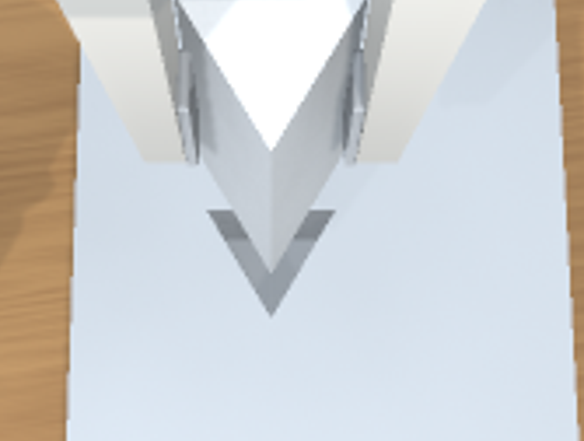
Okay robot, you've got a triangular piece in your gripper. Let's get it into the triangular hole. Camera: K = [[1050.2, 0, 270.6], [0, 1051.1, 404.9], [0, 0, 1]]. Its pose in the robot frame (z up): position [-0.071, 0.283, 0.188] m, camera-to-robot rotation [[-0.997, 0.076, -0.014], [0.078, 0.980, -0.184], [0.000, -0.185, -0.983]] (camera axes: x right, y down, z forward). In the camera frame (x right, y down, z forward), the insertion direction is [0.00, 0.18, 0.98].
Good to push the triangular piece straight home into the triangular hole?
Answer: Yes. It's lined up and straight, so slide it straight in.
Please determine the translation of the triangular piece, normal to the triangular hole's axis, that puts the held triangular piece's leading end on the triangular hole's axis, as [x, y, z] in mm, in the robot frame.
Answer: [0.0, 0.0, 0.0]
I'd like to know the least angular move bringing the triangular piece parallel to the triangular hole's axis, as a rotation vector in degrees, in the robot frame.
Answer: [0, 0, 0]
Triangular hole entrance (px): [271, 245]
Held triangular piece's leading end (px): [271, 193]
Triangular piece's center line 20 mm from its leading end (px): [271, 133]
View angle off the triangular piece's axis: 22°
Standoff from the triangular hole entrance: 22.6 mm
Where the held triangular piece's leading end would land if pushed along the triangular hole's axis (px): [271, 245]
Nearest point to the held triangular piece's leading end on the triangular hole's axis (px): [271, 193]
